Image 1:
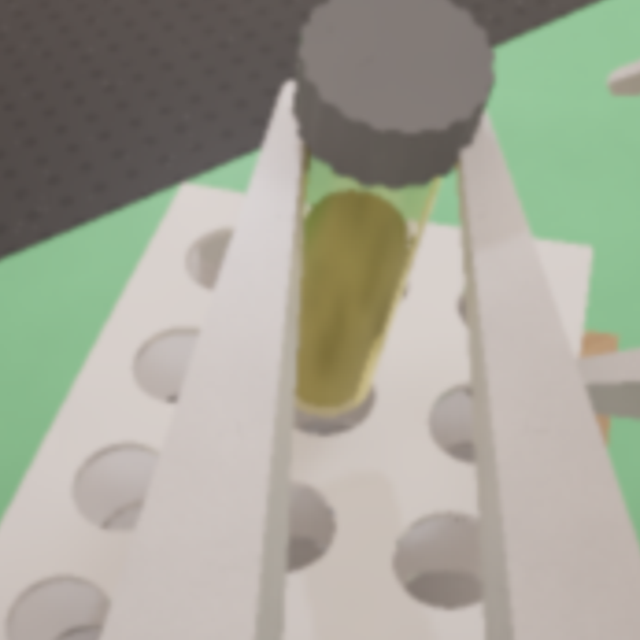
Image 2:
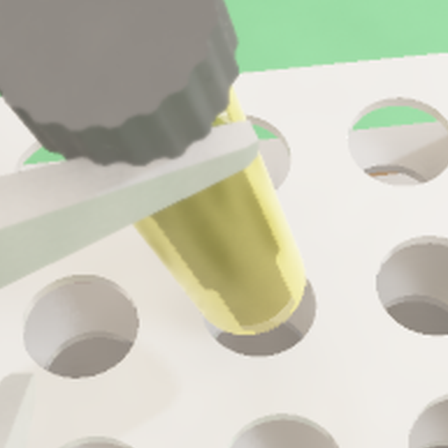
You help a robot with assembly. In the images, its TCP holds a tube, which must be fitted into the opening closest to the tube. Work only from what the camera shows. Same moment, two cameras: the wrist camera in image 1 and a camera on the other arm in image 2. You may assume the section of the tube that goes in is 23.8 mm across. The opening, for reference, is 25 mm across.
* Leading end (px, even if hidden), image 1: (323, 371)
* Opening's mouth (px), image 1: (325, 394)
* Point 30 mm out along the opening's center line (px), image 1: (319, 316)
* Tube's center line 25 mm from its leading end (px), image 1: (334, 324)
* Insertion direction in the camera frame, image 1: [0.02, 0.81, 0.59]
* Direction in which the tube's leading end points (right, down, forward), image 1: [-0.13, 0.65, 0.75]
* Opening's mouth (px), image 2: (258, 304)
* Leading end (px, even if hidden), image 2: (248, 280)
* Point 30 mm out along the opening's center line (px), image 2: (258, 232)
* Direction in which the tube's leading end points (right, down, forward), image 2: [0.13, 0.22, 0.97]
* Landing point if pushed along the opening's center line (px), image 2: (249, 308)
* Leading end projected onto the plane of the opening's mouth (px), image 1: (325, 401)

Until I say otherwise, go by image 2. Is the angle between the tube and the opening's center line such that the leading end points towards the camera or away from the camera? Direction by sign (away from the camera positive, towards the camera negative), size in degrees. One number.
12.6

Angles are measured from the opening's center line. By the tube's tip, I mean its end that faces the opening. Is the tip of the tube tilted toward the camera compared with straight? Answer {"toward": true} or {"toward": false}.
{"toward": false}

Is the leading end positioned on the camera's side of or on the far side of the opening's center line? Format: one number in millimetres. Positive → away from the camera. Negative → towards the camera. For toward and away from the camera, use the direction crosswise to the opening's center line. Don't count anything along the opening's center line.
-1

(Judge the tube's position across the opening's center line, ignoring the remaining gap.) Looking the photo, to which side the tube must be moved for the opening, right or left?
Right

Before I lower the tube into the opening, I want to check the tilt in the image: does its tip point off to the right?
Yes

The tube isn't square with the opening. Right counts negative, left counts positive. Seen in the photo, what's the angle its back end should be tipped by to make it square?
-8.8°
